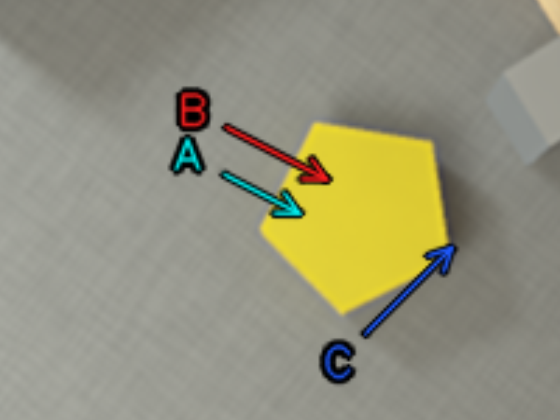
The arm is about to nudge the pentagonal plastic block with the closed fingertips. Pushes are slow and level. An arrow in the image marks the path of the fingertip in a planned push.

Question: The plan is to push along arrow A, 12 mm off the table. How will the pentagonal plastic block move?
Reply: It slides, and turns counterclockwise by about 15° (seen from above).
